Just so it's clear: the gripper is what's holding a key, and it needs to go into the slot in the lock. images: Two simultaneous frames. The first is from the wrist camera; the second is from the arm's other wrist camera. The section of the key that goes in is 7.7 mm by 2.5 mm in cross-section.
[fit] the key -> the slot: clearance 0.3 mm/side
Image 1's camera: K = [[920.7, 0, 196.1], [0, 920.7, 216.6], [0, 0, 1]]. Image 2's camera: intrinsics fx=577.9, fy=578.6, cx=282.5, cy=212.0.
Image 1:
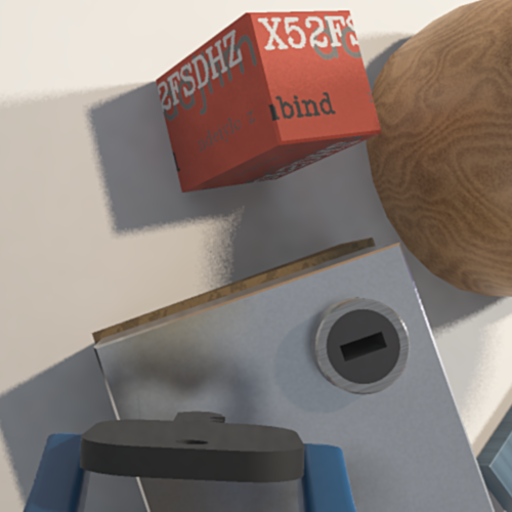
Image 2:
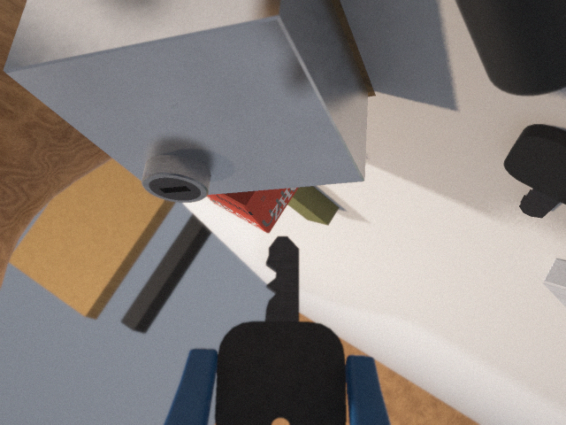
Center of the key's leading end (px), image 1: (202, 419)
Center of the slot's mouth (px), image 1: (363, 346)
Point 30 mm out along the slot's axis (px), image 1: (407, 360)
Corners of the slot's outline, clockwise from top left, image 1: (339, 345), (381, 331), (387, 347), (344, 361)
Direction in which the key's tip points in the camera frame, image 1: [0.04, 0.11, 0.99]
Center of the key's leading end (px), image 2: (282, 237)
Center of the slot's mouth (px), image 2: (174, 189)
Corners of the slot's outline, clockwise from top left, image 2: (158, 188), (185, 185), (191, 190), (164, 193)
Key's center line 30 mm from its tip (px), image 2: (281, 370)
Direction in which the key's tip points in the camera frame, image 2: [0.01, -0.93, 0.36]
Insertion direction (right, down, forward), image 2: [0.09, -0.91, 0.39]
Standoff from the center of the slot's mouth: 15 mm
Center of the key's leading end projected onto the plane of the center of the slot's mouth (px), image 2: (288, 178)
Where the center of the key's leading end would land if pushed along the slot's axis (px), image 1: (198, 406)
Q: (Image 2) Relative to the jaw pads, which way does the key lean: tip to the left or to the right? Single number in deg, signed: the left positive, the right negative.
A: 2
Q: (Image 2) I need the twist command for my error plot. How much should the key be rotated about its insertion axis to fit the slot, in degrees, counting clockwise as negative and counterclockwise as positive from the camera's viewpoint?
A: 21°
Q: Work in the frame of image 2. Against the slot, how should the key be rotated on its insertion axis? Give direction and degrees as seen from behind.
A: Anticlockwise 21°
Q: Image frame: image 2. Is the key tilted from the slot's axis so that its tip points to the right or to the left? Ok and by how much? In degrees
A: Left, 5°
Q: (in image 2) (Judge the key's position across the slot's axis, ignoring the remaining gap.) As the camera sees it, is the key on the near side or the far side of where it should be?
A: the near side
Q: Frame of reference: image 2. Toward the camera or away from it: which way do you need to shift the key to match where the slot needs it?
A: Away
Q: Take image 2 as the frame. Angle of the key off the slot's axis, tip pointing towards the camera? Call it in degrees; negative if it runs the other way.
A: 1
